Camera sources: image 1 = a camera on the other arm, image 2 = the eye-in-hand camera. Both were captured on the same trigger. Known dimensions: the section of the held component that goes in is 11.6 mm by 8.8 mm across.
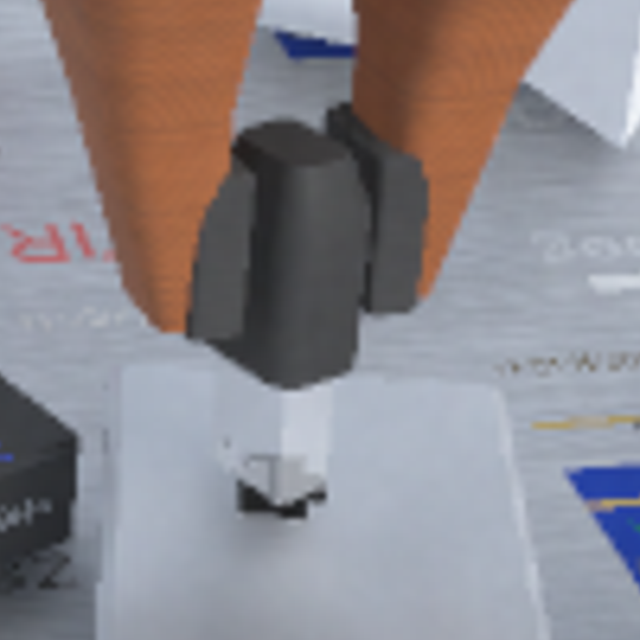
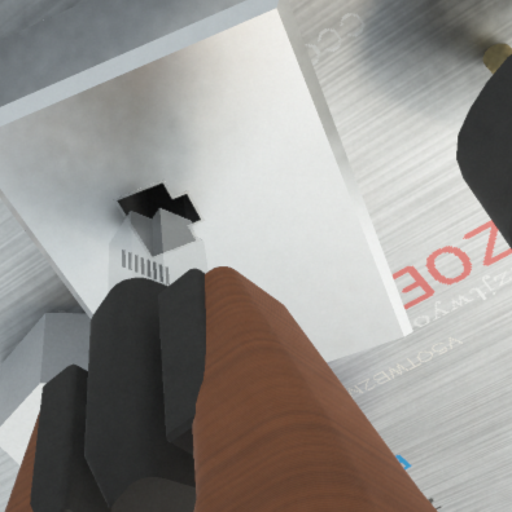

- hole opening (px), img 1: [272, 485]
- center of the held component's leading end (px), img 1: [266, 474]
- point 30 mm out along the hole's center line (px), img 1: [298, 242]
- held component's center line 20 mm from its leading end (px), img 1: [280, 310]
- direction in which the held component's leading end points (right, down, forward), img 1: [-0.07, 0.89, 0.44]
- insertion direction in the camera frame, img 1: [-0.08, 0.88, 0.48]
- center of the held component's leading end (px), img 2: [156, 240]
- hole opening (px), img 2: [157, 220]
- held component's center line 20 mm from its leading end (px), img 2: [163, 352]
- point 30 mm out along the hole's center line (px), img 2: [176, 402]
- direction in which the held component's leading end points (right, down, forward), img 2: [-0.04, -0.52, 0.85]
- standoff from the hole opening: 2.3 mm
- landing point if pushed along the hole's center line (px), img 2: [155, 229]
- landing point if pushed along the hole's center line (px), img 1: [264, 492]
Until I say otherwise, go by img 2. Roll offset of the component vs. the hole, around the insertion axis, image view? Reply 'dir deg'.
ccw 37
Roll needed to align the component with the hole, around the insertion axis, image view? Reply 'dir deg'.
cw 37
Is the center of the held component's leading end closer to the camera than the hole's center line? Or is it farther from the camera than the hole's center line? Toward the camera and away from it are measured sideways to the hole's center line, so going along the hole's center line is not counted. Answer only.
farther
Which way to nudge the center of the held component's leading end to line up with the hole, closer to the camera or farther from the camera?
closer
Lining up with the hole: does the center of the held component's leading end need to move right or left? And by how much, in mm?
0.4 mm right
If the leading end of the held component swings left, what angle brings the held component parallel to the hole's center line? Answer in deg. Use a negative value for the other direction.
1
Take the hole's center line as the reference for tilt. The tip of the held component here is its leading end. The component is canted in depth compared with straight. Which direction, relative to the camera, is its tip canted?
Away from the camera
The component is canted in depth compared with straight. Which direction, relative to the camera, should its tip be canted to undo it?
Toward the camera
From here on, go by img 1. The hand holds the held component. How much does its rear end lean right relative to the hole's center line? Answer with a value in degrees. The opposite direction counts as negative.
-1
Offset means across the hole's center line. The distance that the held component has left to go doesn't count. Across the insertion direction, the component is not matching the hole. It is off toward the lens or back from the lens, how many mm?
Toward the lens, 1.5 mm.
